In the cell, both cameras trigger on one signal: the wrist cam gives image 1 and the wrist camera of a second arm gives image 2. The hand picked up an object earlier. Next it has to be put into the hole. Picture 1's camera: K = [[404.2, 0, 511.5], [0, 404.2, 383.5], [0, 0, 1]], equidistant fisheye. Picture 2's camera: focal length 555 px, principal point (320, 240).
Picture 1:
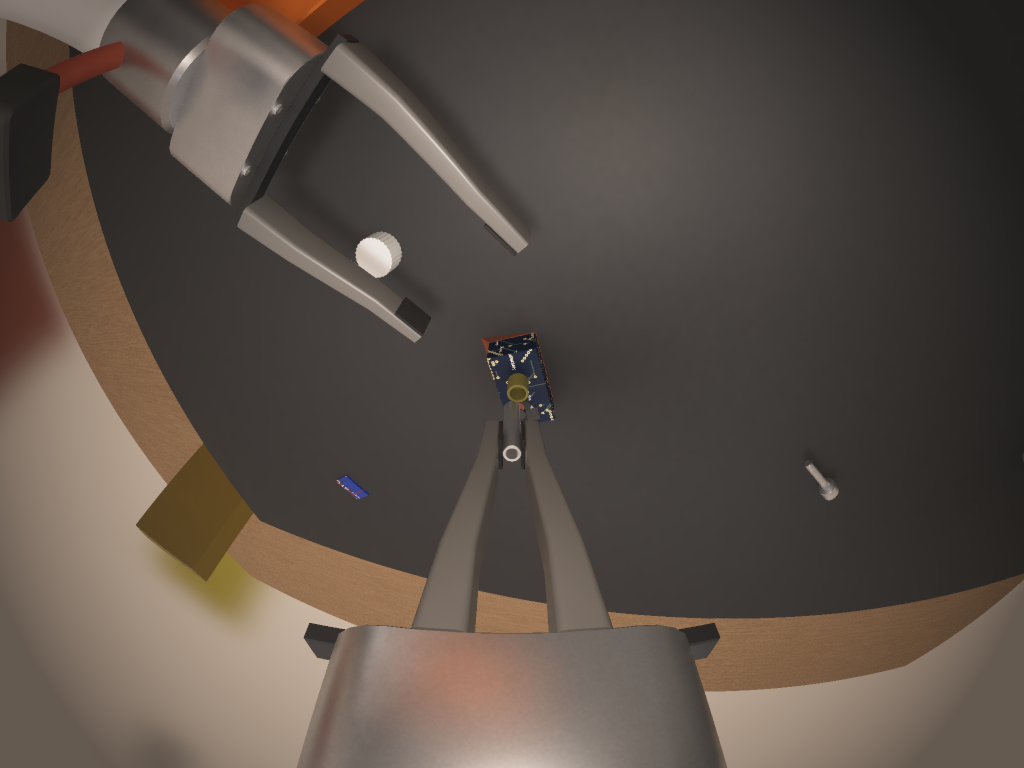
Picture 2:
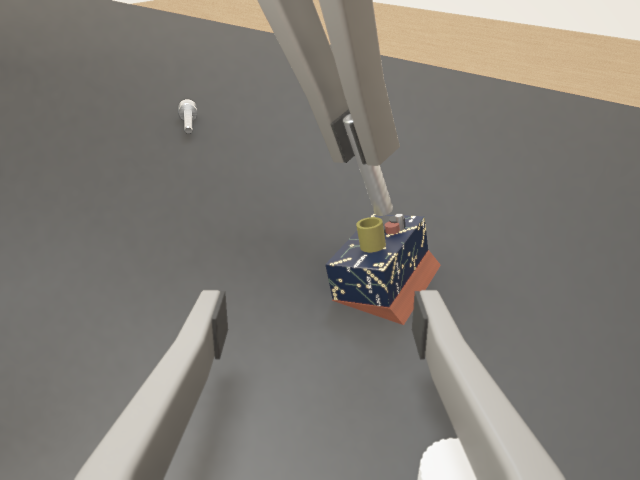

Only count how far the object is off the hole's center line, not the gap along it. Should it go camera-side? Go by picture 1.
Yes.

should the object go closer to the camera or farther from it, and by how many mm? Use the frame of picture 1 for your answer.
closer to the camera, 7 mm

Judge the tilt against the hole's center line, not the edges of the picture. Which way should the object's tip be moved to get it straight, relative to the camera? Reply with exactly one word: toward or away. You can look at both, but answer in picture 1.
toward

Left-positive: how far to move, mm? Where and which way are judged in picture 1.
-3 mm
